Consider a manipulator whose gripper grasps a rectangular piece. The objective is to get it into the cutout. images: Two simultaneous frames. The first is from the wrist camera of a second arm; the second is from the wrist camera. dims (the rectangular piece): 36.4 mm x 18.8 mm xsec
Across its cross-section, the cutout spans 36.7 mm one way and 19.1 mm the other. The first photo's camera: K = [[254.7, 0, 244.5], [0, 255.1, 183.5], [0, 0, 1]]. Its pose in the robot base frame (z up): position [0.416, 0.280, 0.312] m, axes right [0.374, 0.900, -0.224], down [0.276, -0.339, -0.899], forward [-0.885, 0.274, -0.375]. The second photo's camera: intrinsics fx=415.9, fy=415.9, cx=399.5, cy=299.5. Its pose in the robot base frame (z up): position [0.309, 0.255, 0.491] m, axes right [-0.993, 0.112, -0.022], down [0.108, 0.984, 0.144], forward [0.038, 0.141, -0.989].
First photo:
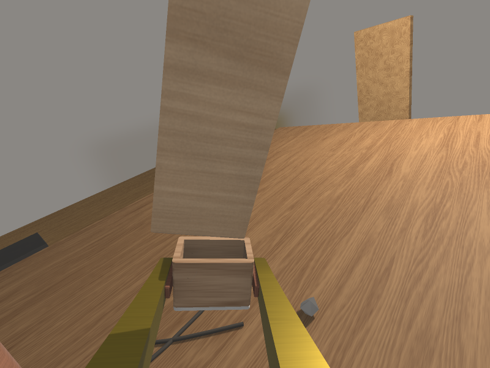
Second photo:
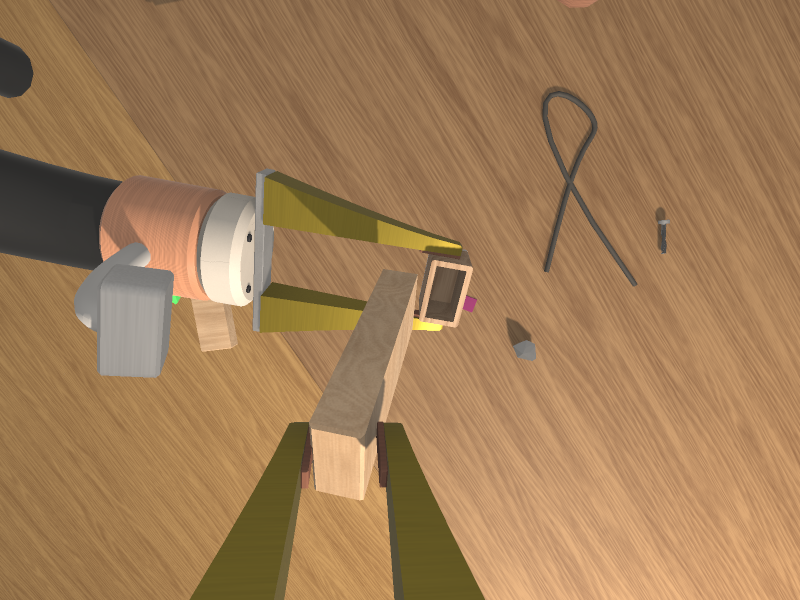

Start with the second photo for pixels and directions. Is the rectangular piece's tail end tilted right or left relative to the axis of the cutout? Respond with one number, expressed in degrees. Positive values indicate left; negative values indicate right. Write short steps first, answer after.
Leading end at [398, 298]
50 mm back along its center line: [377, 355]
If it were straight, that would be at [393, 346]
The difference has a component of 16.9 px left
At about 2.19 px/mm, that's 16.9 / 2.19 = 7.7 mm
Its tail end leans asin(7.7 / 50) = 9° that way, so its leading end points right
Answer: 9
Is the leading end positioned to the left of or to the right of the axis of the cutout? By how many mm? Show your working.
Leading end at [398, 298], cutout at [445, 295]
Gap along the axis ≈ 32.1 mm
Pushed straight in, it lands at [401, 277]
Its miss has a component of 43.7 px left
Scale that way ≈ 1.58 px/mm
Offset = 43.7 / 1.58 = 27.7 mm
Answer: left, 27.7 mm
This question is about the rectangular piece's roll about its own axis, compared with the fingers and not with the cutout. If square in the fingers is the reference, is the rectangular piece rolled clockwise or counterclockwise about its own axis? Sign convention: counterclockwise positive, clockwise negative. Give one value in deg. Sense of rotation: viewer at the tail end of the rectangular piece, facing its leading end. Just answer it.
2
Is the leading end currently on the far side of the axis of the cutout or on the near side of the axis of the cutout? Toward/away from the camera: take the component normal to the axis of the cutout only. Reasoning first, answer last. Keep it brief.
The second photo: leading end at [398, 298], cutout at [445, 295]
The first photo: leading end at [199, 223], cutout at [214, 248]
Let g be the gap along the axis, d the offset away from the second photo's camera, and s the offset to the right in the second photo
s ≈ -27.7 mm
In the second photo it looks -1.2 mm out along the axis: 0.42 g + 0.9 d + 0.11 s = -1.2
In the first photo it looks 10.3 mm out along the axis: 0.83 g + 0.12 d + 0.54 s = 10.3
Solving: g = 32.3 mm, d = -13.0 mm
Answer: near side
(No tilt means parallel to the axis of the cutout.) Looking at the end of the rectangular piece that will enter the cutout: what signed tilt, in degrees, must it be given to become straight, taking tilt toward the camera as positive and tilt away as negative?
-6°
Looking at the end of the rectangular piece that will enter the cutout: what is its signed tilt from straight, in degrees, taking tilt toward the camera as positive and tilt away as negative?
6°
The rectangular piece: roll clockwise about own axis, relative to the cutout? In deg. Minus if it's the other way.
-5
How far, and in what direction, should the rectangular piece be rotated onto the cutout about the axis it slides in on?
5 degrees clockwise
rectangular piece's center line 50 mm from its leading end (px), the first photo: [219, 104]
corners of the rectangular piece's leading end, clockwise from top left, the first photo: [159, 208], [235, 215], [240, 238], [154, 232]
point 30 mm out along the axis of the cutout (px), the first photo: [216, 200]
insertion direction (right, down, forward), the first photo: [-0.07, 0.94, 0.33]
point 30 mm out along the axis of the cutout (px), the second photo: [448, 316]
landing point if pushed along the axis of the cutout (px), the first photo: [198, 285]
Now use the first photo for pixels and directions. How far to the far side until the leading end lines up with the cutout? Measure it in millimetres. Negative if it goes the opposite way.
29.6
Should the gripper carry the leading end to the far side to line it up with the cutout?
yes
